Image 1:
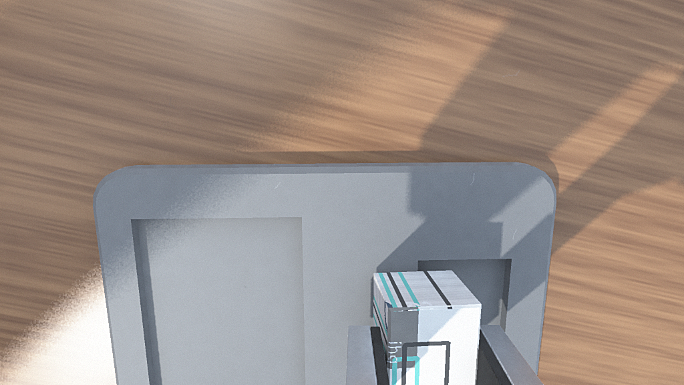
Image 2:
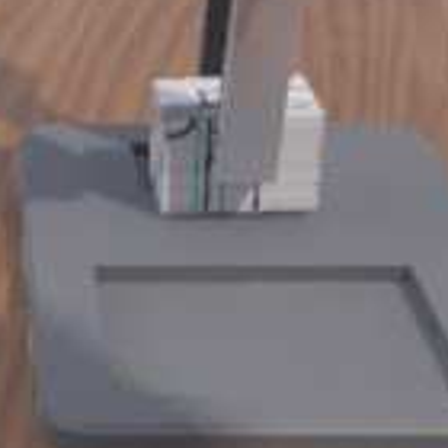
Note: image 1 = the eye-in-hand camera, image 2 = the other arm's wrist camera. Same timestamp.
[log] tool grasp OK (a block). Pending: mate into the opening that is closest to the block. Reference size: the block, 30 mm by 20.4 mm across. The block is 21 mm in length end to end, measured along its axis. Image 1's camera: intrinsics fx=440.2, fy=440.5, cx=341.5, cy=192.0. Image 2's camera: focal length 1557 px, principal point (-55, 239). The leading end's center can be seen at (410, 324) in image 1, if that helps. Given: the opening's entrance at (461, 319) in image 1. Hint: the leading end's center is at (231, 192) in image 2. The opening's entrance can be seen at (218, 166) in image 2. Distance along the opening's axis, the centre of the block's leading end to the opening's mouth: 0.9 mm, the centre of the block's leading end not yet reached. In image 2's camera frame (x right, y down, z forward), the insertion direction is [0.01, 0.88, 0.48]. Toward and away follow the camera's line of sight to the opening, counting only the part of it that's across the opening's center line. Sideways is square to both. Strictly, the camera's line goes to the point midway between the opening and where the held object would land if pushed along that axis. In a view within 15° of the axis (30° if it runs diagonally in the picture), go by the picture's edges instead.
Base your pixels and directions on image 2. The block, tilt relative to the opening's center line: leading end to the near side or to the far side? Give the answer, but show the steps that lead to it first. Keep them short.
If it were straight, the block would be seen about 64° from end-on
It's seen about 66° from end-on
Its back end leans 66 - 64 = 2° to the far side, so its leading end points to the near side
Final answer: Near side
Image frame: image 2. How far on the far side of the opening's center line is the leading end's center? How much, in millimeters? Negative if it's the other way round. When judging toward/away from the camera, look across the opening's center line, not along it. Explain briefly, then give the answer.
Image 2: leading end at (231, 192), opening at (218, 166)
Image 1: leading end at (410, 324), opening at (461, 319)
Let g be the gap along the axis, d the offset away from image 2's camera, and s the offset to the right in image 2
s ≈ 3.0 mm
In image 2 it looks -4.9 mm out along the axis: 0.9 g + 0.43 d = -4.9
In image 1 it looks -12.0 mm across the axis (right is positive): 0.74 d - 0.67 s = -12.0
Solving: g = 1.0 mm, d = -13.5 mm
Final answer: -13.5
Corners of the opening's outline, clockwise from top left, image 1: (418, 260), (511, 258), (501, 374), (413, 377)
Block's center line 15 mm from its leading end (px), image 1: (426, 356)
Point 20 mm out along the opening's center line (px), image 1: (488, 364)
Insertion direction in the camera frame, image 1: [-0.04, -0.22, 0.97]
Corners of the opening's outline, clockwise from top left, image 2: (130, 141), (289, 141), (312, 192), (141, 193)
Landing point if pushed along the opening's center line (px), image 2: (230, 196)
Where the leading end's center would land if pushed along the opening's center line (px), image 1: (410, 322)
